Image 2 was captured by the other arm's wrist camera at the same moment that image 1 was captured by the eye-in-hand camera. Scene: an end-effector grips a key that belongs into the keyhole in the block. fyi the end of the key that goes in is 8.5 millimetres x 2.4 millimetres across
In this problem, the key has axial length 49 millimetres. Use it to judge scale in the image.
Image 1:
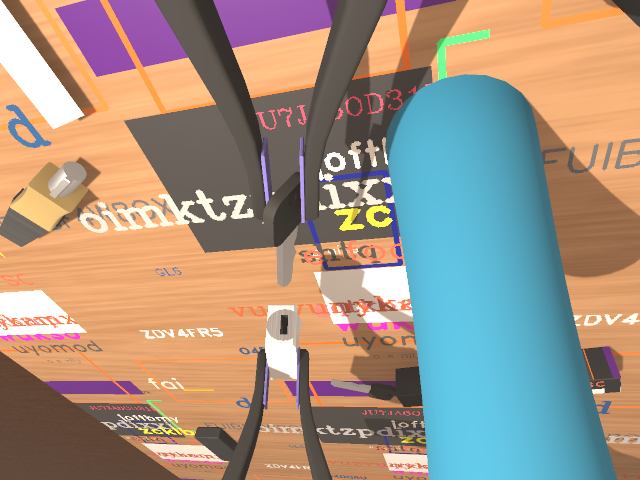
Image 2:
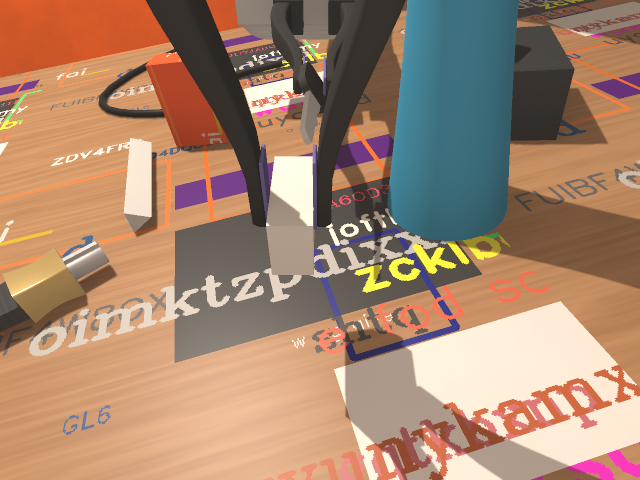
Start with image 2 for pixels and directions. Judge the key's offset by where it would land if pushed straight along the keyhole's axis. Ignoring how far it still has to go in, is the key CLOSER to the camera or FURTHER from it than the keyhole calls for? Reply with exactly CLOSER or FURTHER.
FURTHER

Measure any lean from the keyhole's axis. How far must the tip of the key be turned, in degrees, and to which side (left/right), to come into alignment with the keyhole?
2.9 degrees, right

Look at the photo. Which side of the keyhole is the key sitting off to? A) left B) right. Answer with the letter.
B

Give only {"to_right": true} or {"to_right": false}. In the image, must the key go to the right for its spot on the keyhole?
{"to_right": false}

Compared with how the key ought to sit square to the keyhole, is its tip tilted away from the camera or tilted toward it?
Away from the camera

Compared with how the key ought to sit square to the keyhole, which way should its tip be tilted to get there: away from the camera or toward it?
Toward it
